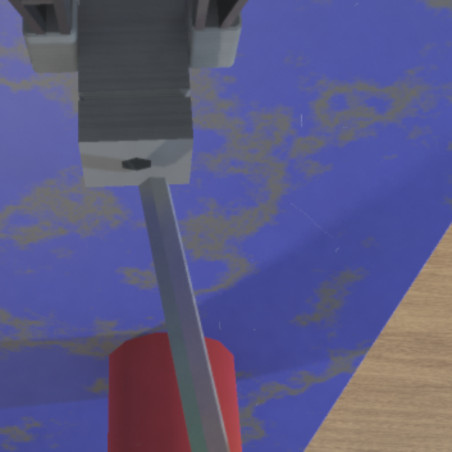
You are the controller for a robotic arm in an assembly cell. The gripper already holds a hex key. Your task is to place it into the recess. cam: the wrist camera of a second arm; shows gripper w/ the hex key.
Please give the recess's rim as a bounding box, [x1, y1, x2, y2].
[121, 157, 151, 170]

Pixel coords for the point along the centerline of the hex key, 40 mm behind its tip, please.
(201, 407)

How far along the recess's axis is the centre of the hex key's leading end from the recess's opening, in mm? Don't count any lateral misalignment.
3.1 mm

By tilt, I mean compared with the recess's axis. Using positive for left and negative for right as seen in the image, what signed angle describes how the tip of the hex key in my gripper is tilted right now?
8°

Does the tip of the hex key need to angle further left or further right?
Further right

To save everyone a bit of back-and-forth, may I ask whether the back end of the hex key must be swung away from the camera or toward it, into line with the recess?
Away

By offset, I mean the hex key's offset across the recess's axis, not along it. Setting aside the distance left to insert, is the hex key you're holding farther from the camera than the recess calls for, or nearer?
Farther

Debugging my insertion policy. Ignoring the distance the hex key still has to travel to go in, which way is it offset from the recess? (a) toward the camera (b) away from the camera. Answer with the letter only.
b

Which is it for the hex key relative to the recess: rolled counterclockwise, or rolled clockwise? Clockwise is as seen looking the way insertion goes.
Counterclockwise

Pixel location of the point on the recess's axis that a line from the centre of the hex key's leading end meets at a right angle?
(137, 181)

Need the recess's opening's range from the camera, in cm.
16.1 cm

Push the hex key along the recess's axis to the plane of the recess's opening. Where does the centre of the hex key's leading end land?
(152, 168)

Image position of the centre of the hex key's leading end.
(153, 184)
